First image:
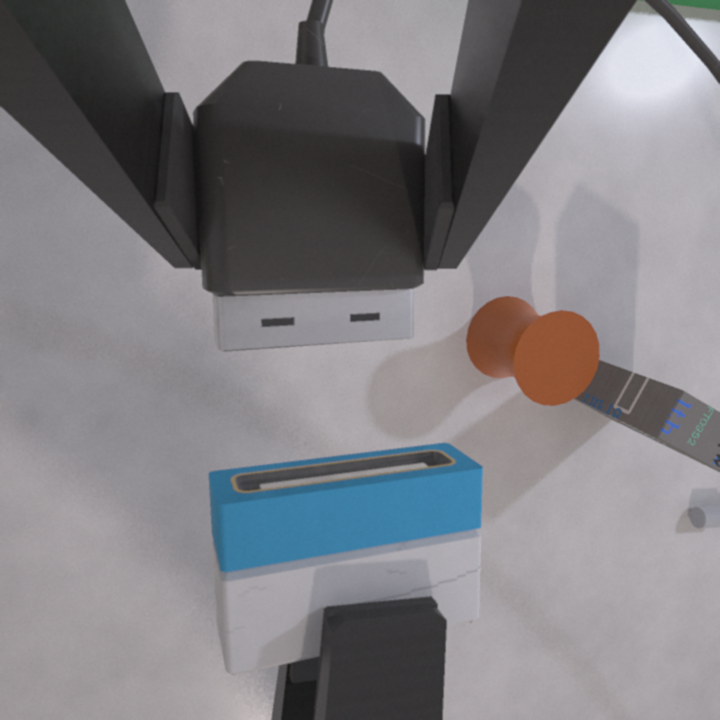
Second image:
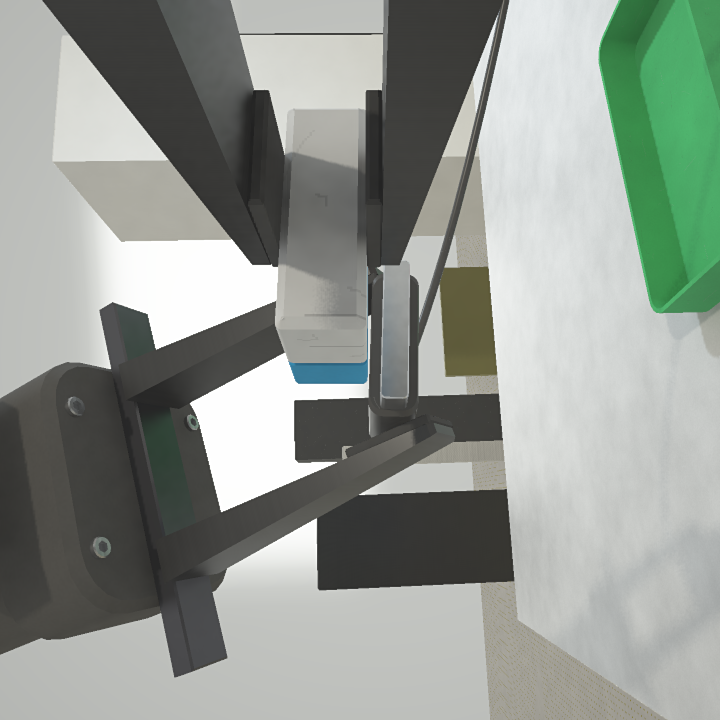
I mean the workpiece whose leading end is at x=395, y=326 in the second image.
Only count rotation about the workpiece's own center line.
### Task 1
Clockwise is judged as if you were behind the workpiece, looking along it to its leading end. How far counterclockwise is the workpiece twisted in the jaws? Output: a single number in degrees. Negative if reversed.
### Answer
20
